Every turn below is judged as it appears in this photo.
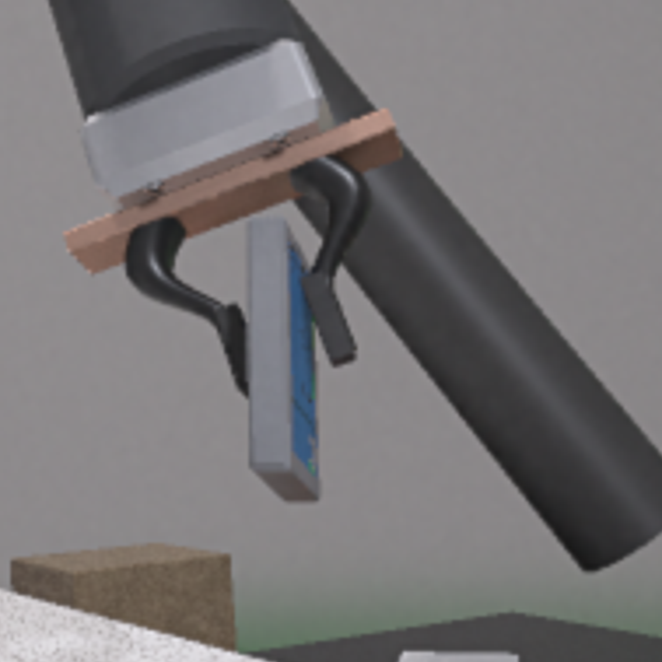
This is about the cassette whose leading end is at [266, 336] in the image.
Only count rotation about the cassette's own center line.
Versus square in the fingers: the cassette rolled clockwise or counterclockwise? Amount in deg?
clockwise, 18°
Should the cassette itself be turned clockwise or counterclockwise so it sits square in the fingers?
counterclockwise
